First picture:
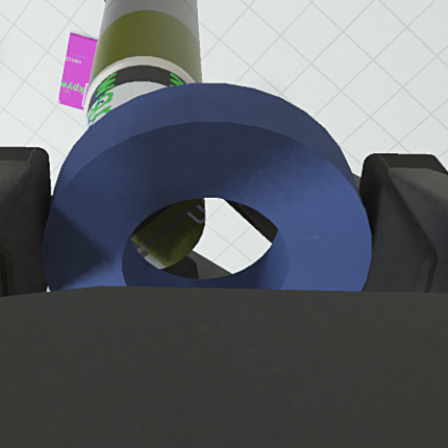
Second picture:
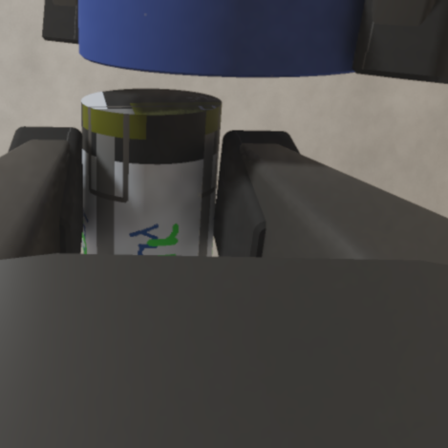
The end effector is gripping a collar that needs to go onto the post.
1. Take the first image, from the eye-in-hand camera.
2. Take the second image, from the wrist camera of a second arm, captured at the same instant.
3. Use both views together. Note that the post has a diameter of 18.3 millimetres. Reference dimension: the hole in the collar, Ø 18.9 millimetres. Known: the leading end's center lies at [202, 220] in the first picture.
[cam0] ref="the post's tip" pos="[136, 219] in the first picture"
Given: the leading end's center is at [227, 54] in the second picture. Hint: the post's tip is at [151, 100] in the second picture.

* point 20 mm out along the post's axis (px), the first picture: [129, 324]
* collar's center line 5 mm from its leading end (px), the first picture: [203, 245]
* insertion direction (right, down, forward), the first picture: [0.03, -0.62, 0.78]
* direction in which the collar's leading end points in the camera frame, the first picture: [0.03, -0.62, 0.78]
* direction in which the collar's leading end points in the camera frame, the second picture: [0.00, 0.93, 0.37]
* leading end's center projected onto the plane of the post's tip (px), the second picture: [224, 103]
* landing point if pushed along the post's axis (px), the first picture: [201, 192]
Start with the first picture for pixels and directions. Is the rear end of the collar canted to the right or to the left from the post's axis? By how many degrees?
0°
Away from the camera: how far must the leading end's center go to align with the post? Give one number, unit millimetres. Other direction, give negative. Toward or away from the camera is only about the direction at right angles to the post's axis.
4
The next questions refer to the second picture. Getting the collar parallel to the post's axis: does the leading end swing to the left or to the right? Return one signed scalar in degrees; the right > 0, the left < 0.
0
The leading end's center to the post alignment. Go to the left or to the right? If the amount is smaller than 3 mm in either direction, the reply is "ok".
left
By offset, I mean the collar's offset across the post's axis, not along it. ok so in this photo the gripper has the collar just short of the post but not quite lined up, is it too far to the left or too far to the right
too far to the right
